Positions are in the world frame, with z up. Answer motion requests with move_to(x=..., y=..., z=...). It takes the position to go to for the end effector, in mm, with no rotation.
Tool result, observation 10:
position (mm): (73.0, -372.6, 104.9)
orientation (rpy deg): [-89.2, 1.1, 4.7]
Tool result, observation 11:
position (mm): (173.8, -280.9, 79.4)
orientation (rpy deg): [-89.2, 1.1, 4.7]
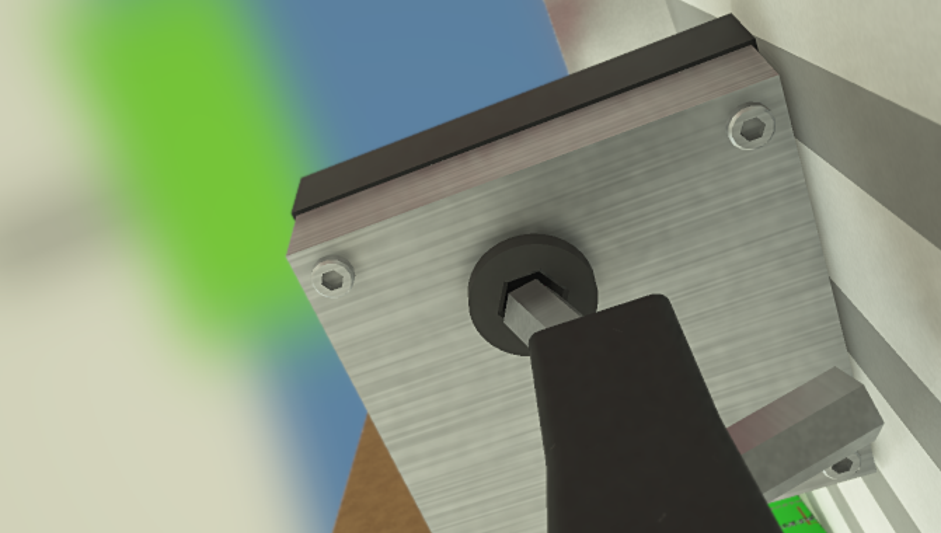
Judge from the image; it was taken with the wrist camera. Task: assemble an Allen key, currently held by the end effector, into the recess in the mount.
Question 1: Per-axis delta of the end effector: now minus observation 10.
(100.8, 91.7, -25.5)
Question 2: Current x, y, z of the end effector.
(173.8, -280.9, 79.4)
